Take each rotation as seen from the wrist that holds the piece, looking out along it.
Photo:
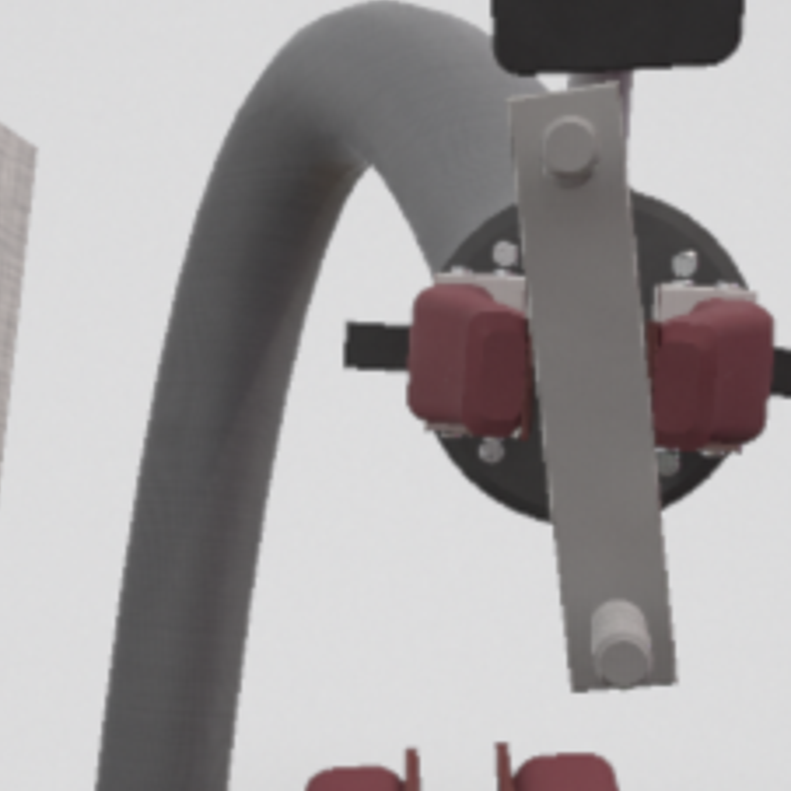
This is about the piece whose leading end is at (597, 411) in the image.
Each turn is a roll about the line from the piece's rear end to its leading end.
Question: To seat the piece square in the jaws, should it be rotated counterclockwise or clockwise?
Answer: counterclockwise

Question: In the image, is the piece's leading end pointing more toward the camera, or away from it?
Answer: toward

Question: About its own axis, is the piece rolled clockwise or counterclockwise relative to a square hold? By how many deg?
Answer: 10° clockwise
